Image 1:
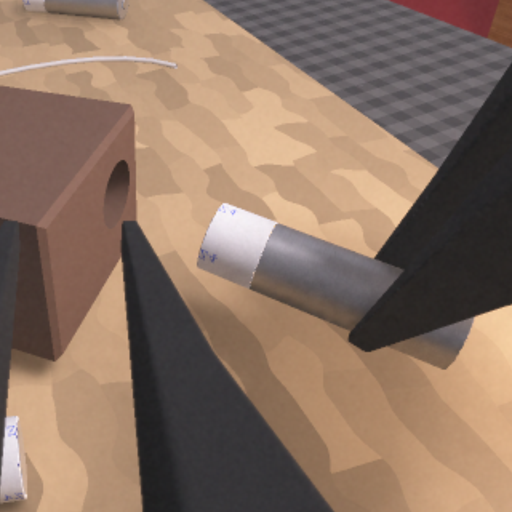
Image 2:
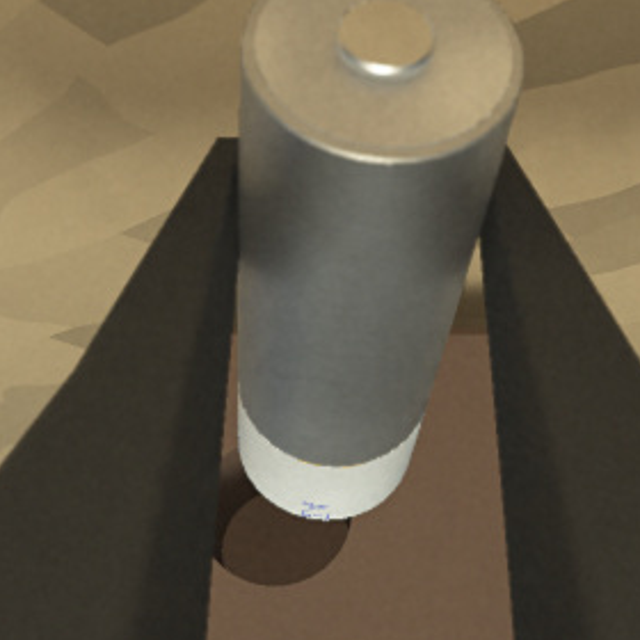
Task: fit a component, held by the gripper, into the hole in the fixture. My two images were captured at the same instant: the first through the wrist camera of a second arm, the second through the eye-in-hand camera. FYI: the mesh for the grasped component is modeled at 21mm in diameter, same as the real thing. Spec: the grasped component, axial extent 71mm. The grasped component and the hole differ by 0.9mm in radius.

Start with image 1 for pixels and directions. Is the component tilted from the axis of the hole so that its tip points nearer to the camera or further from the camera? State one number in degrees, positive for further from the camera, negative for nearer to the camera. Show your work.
If it were straight, the component would be seen about 80° from end-on
It's seen about 81° from end-on
Its rear end leans 81 - 80 = 1° further from the camera, so its tip points nearer to the camera
Answer: -1
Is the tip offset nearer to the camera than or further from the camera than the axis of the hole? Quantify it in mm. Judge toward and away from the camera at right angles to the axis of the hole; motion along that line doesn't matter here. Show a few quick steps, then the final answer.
Image 1: tip at (210, 235), hole at (117, 194)
Image 2: tip at (324, 439), hole at (274, 510)
Let g be the gap along the axis, d the offset away from image 1's camera, and s the offset downward in image 1
s ≈ 6.5 mm
In image 1 it looks 29.8 mm out along the axis: 0.95 g + 0.32 d - 0.01 s = 29.8
In image 2 it looks 6.4 mm out along the axis: 0.22 g + 0.82 d + 0.53 s = 6.4
Solving: g = 33.2 mm, d = -5.3 mm
Answer: 5.3 mm nearer
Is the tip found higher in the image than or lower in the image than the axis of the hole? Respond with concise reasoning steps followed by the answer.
Tip at (210, 235), hole at (117, 194)
Gap along the axis ≈ 33.3 mm
Pushed straight in, it lands at (107, 213)
Its miss has a component of 20.2 px toward the bottom of the picture
Scale that way ≈ 3.11 px/mm
Offset = 20.2 / 3.11 = 6.5 mm
Answer: lower
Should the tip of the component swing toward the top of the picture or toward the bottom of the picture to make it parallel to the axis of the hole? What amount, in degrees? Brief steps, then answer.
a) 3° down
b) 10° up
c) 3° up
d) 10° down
Tip at (210, 235)
50 mm back along its center line: (381, 302)
If it were straight, that would be at (391, 274)
The difference has a component of 30.5 px toward the bottom of the picture
At about 3.67 px/mm, that's 30.5 / 3.67 = 8.3 mm
Its rear end leans asin(8.3 / 50) = 10° that way, so its tip points toward the top of the picture
Answer: d
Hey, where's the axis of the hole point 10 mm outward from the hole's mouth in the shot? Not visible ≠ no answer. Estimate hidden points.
(146, 200)
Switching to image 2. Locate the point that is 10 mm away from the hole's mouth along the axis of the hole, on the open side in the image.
(269, 495)
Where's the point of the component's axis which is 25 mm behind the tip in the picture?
(339, 342)
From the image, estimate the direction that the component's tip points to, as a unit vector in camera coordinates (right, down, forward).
[-0.09, 0.61, 0.78]
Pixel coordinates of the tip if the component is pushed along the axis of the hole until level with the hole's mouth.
(331, 500)
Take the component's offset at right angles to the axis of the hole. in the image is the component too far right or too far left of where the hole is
too far right
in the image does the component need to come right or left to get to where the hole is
left
